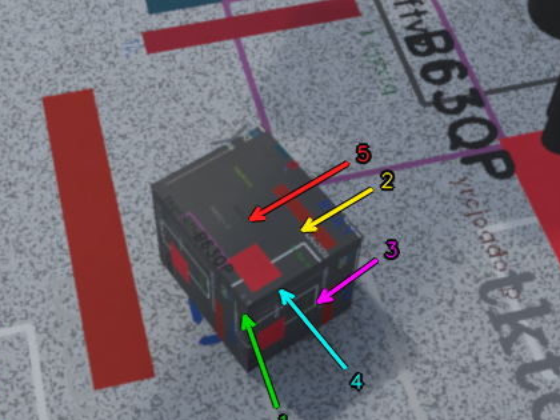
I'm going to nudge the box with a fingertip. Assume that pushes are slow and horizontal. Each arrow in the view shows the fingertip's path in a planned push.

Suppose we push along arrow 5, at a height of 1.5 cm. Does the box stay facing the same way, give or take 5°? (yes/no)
no
